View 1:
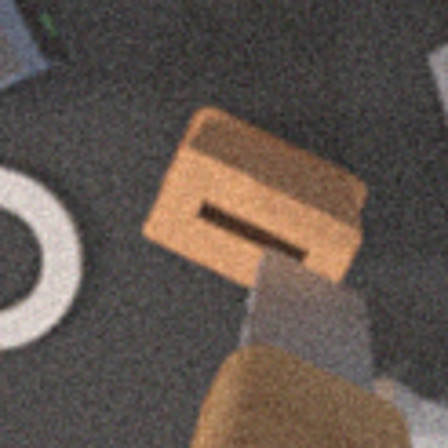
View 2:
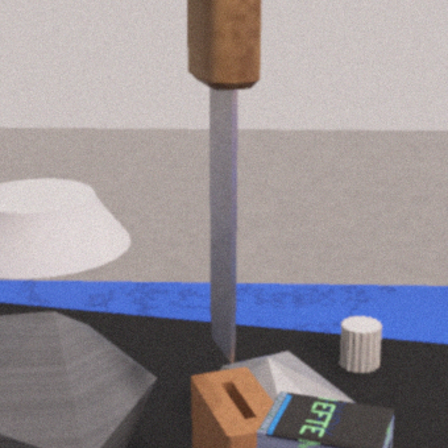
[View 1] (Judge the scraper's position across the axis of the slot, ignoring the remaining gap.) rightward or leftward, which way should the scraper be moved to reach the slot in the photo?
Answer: leftward

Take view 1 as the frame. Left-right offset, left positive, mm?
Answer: -10.2 mm

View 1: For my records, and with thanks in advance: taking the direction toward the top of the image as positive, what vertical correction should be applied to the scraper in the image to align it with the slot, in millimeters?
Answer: +4.3 mm

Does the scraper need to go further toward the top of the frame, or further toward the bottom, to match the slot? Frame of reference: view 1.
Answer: Further toward the top
